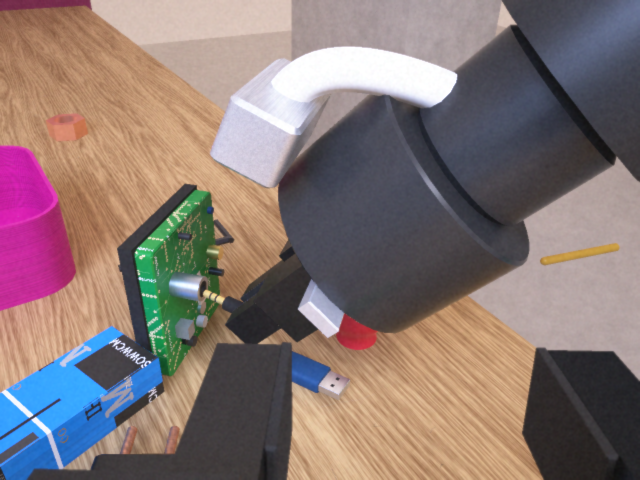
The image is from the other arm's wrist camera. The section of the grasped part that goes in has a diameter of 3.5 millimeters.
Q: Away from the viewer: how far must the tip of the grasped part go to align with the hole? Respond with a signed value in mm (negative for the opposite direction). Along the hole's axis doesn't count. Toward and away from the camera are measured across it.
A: +0.5
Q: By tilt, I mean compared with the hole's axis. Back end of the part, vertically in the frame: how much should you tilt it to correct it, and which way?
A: 12°, up
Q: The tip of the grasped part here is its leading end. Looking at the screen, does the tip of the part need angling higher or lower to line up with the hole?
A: Lower
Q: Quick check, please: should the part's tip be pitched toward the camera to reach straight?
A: Yes
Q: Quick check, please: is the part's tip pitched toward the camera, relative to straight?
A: No
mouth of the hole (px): [203, 288]
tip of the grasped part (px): [204, 292]
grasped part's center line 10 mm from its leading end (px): [220, 300]
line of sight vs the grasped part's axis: 54°
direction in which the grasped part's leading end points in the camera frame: [-0.84, -0.30, 0.46]
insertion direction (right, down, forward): [-0.97, -0.15, 0.19]
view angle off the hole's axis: 68°
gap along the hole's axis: 1.6 mm
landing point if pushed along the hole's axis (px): [201, 292]
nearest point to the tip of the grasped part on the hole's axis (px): [206, 289]
